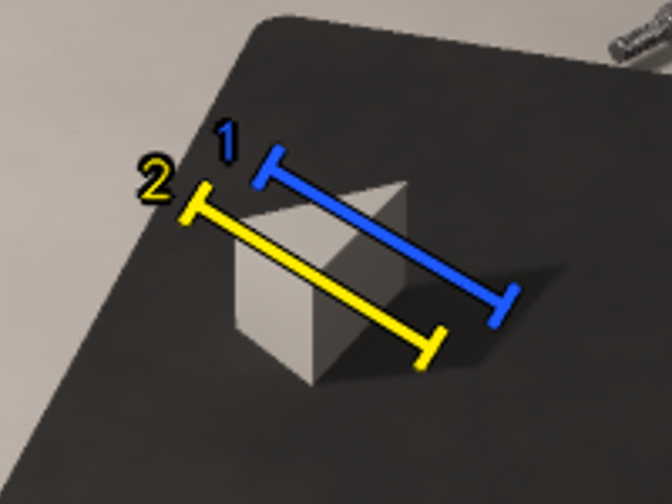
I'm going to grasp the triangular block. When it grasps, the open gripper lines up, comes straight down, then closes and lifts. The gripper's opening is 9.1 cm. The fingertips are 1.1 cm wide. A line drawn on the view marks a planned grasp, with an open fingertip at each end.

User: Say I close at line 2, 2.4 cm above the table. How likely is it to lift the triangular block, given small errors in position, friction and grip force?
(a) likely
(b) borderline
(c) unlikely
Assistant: a
